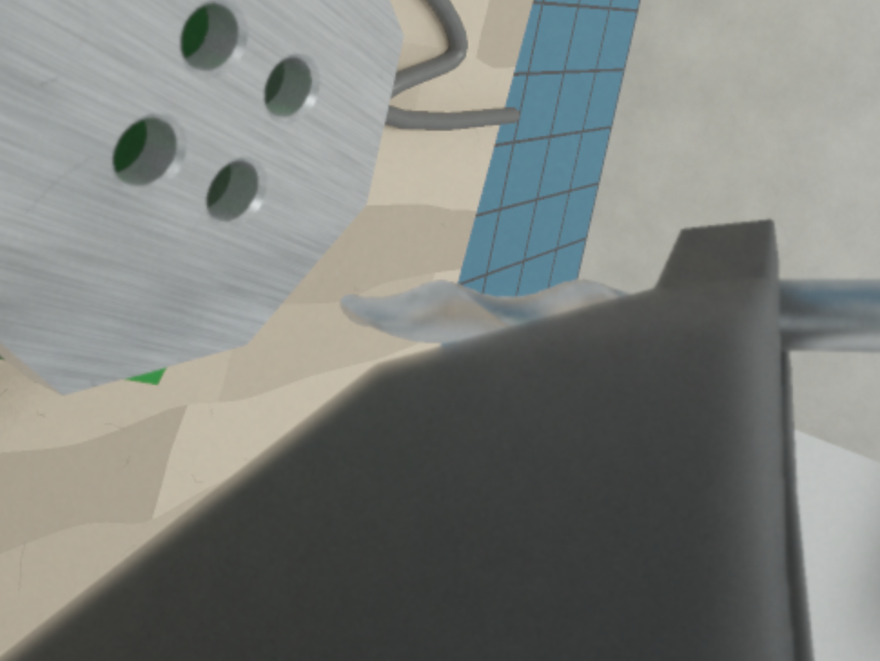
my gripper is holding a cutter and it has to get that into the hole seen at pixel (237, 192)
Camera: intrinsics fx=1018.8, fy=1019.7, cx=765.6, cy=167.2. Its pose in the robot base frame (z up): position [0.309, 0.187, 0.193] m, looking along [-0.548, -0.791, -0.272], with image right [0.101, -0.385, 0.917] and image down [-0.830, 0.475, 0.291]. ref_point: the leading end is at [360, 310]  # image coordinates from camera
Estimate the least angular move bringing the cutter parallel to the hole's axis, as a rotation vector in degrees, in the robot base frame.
[-8, -18, 0]
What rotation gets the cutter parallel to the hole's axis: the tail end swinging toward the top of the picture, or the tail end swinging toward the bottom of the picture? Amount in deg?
Down, 17.2°
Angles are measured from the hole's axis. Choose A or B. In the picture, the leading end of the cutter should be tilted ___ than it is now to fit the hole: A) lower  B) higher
B
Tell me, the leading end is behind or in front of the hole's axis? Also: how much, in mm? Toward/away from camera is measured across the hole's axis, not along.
Behind, 6.6 mm
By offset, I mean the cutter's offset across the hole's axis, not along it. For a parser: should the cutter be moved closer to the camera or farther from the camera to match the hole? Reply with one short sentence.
It should be moved closer to the camera.
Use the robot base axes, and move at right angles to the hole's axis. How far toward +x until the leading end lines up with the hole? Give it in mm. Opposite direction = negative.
10.3
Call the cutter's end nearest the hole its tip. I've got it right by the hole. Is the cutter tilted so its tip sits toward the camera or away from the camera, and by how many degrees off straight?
Tip away from the camera, 8.6°
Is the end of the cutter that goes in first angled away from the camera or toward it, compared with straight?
away
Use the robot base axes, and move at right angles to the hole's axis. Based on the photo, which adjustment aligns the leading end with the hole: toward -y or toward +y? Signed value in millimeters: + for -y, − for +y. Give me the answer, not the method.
1.8
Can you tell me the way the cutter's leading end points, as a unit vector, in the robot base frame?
[-0.30, 0.13, -0.94]
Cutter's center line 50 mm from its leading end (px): [717, 313]
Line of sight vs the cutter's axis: 49.7°
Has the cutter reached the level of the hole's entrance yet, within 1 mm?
No
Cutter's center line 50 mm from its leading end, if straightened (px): [705, 451]
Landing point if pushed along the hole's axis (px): [240, 261]
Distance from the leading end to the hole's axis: 10.5 mm
